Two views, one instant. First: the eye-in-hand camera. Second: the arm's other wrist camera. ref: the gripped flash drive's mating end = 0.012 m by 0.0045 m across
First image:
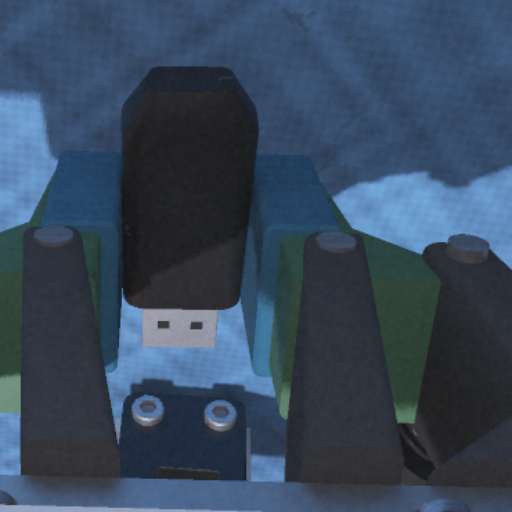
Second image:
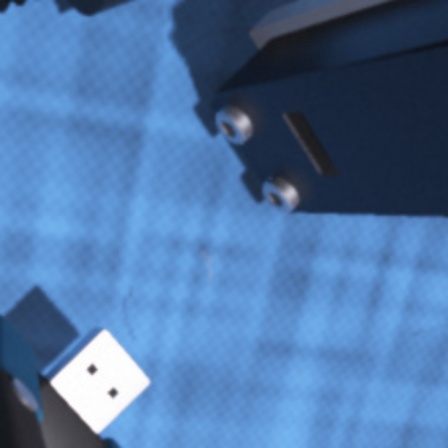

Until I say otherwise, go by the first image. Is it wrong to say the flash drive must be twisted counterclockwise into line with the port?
Yes

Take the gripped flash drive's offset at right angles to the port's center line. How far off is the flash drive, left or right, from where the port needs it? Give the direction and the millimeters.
3.4 mm left

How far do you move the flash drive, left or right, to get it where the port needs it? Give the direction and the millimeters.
3.4 mm right
